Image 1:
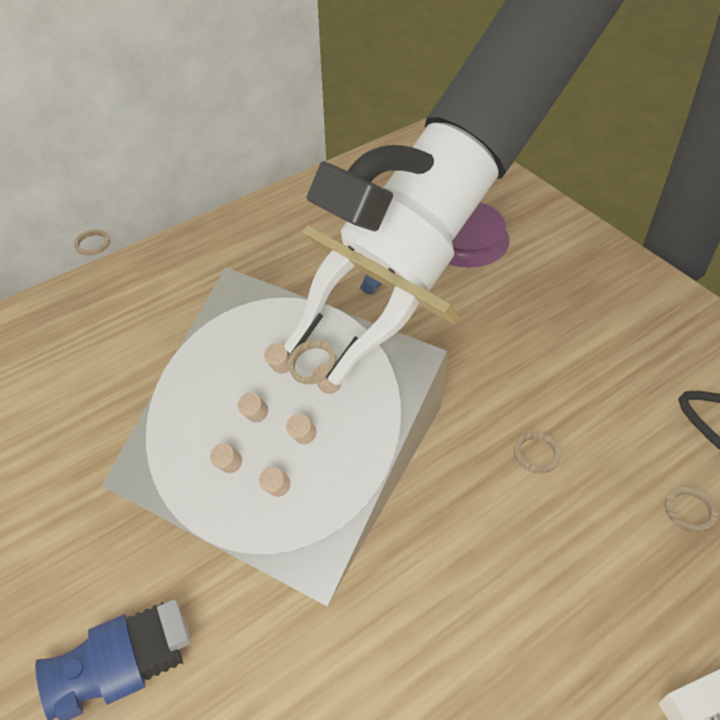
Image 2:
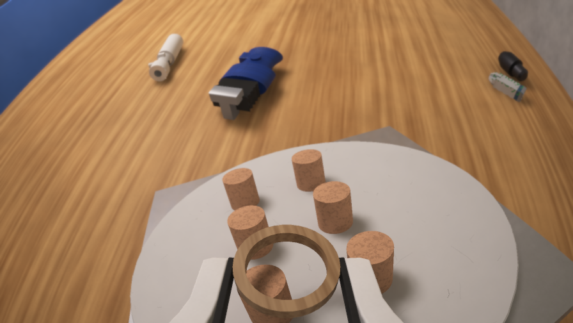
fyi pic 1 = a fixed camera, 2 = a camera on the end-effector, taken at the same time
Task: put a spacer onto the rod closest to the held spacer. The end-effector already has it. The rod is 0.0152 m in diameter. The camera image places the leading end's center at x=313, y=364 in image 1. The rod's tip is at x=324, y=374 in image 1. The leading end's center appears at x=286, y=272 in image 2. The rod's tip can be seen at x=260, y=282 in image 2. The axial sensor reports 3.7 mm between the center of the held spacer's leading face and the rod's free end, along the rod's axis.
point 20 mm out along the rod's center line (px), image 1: x=316, y=363
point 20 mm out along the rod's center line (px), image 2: x=242, y=233
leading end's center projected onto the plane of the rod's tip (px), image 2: x=288, y=280
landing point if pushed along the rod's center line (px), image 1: x=314, y=366

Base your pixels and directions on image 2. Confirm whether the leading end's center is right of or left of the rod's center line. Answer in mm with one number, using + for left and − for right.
-8.1

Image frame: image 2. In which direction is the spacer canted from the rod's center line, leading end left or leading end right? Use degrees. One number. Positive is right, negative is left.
-8

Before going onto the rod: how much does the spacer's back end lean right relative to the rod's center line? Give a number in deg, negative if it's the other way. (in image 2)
8

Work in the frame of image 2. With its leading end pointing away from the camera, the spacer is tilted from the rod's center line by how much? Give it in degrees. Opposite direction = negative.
11

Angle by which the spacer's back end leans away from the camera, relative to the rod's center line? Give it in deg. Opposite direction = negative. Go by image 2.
-11

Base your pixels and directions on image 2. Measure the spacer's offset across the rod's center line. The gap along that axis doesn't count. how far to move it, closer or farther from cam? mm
farther, 2.6 mm

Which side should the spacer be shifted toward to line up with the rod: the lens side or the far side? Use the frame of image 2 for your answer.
the far side

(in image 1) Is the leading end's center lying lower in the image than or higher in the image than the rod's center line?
higher

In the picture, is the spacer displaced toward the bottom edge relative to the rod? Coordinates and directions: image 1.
No
